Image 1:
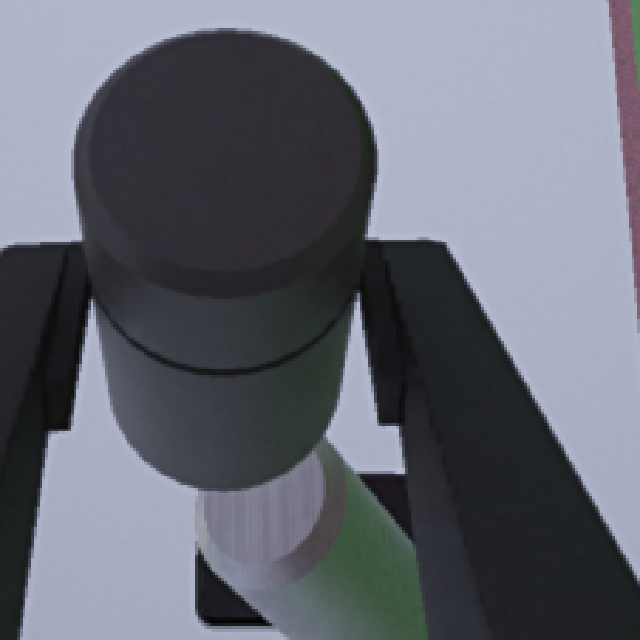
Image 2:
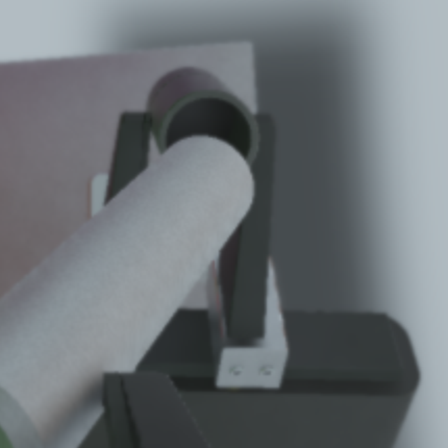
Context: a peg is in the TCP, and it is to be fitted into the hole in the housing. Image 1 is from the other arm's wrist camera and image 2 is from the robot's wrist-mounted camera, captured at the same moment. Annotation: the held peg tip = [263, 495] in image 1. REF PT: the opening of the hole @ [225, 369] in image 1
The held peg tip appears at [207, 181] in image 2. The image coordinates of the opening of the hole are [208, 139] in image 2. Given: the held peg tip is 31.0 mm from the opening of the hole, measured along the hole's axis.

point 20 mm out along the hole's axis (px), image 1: [225, 445]
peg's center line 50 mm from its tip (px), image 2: [106, 291]
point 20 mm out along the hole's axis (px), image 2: [221, 160]
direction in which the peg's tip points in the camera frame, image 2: [0.41, -0.25, 0.88]
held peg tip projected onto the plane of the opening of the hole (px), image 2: [188, 146]
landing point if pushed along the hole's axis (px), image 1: [270, 385]
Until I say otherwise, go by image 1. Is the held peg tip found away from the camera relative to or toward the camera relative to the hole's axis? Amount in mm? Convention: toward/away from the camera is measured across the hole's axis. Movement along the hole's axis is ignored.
toward, 1.4 mm
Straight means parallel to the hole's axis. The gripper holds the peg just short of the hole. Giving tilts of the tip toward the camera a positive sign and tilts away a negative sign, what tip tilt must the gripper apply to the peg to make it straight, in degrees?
+5°
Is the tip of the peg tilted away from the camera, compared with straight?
Yes
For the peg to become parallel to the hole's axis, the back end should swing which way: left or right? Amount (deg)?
left, 23 degrees
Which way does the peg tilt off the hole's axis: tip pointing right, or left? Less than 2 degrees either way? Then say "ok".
left
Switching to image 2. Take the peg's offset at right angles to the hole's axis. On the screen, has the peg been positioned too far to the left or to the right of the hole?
It has been positioned too far to the left.
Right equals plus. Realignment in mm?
4.2 mm
